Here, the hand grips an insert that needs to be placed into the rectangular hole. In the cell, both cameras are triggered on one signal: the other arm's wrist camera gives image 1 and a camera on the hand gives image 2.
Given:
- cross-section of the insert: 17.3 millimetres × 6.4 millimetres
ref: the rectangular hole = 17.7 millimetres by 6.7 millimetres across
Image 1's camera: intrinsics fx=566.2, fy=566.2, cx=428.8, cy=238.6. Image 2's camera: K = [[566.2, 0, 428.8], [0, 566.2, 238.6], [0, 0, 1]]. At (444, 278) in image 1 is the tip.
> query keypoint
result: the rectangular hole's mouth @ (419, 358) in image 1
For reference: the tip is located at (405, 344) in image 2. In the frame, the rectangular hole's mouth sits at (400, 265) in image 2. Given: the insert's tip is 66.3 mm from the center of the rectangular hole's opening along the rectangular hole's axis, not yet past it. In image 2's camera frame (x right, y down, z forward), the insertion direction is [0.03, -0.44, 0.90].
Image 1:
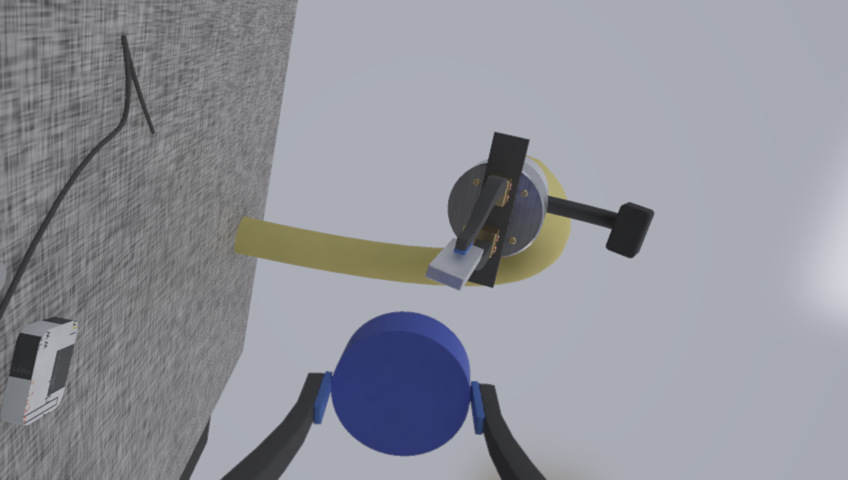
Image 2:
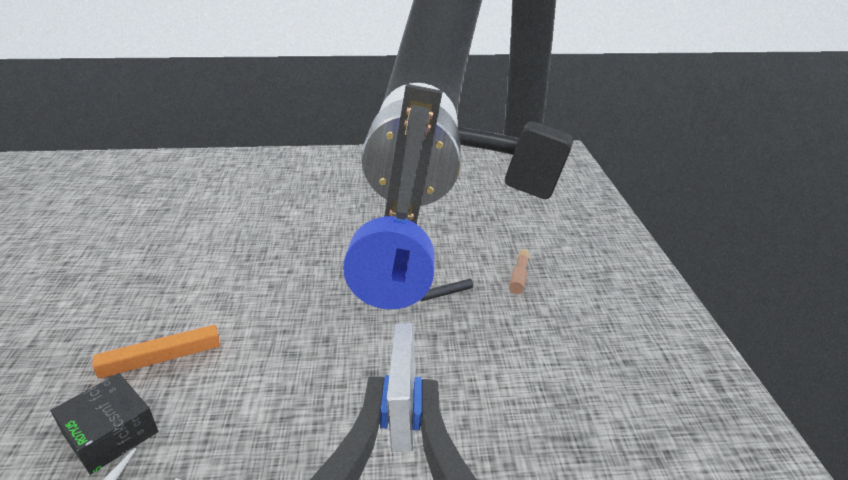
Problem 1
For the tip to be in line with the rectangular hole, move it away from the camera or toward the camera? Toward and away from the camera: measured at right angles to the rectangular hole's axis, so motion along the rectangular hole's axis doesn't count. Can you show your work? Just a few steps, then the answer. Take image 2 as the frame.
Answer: Image 2: tip at (405, 344), rectangular hole at (400, 265)
Image 1: tip at (444, 278), rectangular hole at (419, 358)
Let g be the gap along the axis, d the offset away from image 2's camera, and s the offset to the right in image 2
s ≈ 6.1 mm
In image 2 it looks 28.1 mm out along the axis: 0.48 g + 0.88 d - 0.02 s = 28.1
In image 1 it looks 4.0 mm across the axis (right is positive): -1.0 d - 0.05 s = 4.0
Solving: g = 66.7 mm, d = -4.3 mm
So: away
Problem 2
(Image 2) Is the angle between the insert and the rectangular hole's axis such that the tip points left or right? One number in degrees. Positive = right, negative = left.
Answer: -1
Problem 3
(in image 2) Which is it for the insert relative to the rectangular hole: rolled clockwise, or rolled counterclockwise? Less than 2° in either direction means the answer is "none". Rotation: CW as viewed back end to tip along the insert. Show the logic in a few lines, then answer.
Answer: Across its tip, its midline runs from (397, 345) to (413, 344)
Matched to the rectangular hole, that would run from (397, 343) to (412, 346)
So it's rolled about 14° counterclockwise
So: counterclockwise
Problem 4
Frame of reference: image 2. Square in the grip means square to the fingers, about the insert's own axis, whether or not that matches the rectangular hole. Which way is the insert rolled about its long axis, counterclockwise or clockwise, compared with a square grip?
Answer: counterclockwise
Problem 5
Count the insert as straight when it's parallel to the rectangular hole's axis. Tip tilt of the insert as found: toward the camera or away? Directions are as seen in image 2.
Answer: As found, the tip is tilted 11° away from the camera.
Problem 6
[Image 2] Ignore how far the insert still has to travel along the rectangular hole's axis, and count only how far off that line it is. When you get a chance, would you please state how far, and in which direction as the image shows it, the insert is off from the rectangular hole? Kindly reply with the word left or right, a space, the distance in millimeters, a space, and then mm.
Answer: right 6.1 mm
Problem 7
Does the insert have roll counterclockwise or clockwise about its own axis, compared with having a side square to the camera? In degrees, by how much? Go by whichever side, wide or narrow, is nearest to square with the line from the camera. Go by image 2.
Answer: 7° counterclockwise
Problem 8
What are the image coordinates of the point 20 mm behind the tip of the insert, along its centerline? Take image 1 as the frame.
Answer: (454, 265)
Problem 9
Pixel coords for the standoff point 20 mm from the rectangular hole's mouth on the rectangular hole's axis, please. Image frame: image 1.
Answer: (424, 333)
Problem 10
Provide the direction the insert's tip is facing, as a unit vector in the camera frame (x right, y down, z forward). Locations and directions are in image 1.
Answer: [-0.26, 0.24, -0.94]
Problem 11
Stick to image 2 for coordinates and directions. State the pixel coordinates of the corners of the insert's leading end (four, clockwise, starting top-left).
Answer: (396, 324), (411, 323), (414, 365), (399, 365)
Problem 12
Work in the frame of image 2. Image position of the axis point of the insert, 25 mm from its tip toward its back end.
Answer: (403, 379)
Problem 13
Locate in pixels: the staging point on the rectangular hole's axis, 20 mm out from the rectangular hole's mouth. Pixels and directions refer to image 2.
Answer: (397, 287)
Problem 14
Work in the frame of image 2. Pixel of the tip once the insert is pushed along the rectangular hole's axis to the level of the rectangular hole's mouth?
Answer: (414, 259)
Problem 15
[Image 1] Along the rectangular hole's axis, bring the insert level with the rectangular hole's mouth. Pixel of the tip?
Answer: (435, 343)
